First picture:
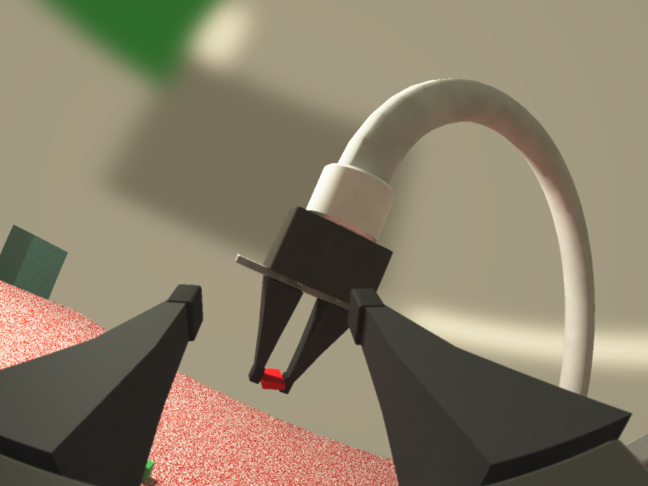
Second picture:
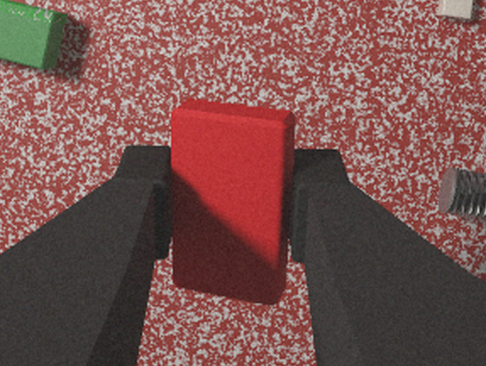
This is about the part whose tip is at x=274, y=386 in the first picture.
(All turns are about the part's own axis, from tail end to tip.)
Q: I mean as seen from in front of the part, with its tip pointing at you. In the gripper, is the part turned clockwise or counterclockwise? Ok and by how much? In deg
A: Counterclockwise, 17.7°
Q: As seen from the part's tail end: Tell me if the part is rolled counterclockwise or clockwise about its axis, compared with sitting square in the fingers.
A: Clockwise
